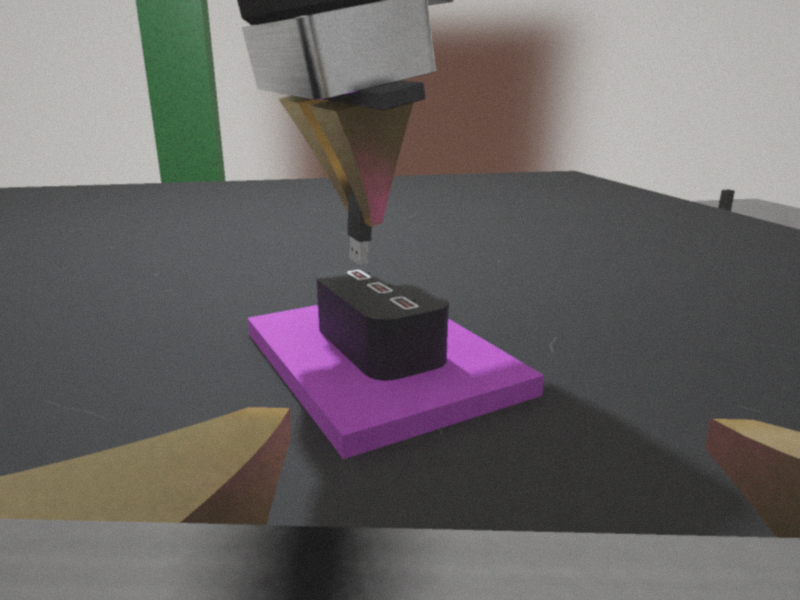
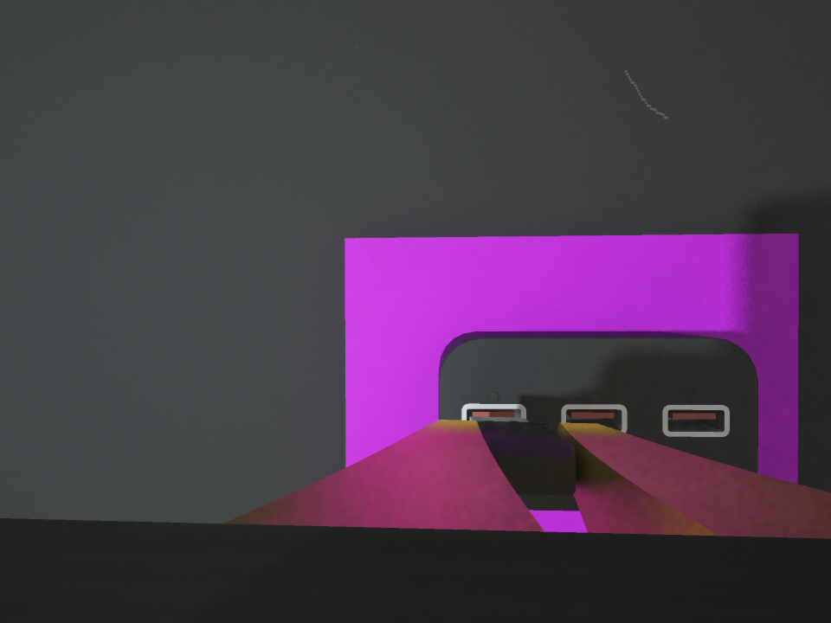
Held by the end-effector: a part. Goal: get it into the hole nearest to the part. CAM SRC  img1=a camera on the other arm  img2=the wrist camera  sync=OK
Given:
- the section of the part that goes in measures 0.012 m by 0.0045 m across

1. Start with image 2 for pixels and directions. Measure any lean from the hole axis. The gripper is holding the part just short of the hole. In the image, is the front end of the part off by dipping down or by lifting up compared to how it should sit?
down
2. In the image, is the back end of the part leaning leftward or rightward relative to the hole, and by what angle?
Rightward, 3°
